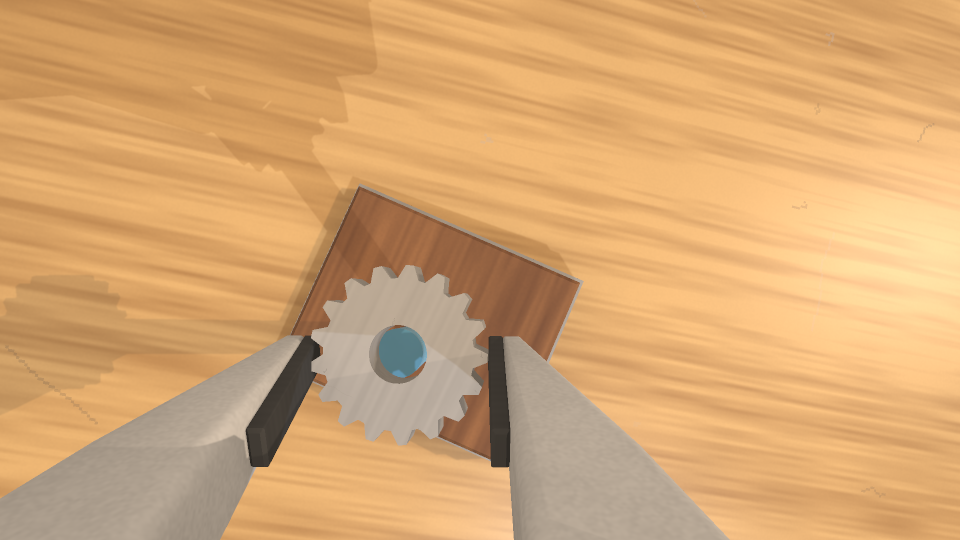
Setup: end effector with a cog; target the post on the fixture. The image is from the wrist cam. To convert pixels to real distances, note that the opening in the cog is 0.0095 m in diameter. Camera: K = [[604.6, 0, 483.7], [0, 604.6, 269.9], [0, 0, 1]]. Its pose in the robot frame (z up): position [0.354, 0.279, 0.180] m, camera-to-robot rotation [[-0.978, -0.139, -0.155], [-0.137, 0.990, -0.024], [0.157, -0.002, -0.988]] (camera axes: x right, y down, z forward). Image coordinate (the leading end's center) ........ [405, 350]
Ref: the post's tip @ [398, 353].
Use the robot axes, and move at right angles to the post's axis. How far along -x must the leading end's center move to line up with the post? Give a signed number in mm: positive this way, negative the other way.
-2.2

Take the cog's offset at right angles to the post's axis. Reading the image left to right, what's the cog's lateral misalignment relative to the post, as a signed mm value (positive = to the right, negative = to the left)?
+2.4 mm

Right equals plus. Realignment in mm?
-2.4 mm

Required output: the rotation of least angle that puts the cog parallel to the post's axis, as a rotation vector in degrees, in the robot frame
[2, -3, 0]

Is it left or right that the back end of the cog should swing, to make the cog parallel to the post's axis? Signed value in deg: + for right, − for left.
3

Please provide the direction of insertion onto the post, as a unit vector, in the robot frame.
[-0.15, 0.04, -0.99]

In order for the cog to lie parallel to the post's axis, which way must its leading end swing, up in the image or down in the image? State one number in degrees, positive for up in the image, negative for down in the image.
-2

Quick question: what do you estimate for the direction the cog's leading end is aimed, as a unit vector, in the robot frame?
[-0.21, 0.01, -0.98]

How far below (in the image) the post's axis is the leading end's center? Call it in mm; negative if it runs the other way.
-1.1

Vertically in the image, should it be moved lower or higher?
Lower

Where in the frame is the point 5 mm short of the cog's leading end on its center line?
[400, 353]

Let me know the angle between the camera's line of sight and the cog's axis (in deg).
12 degrees

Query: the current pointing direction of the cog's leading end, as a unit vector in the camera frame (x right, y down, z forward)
[0.05, 0.04, 1.00]

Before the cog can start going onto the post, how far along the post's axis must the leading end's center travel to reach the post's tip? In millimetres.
Can't tell exactly when looking along the axis: about 6 to 18 mm. A look from the side would settle it.

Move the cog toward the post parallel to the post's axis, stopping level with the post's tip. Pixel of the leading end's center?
[411, 347]
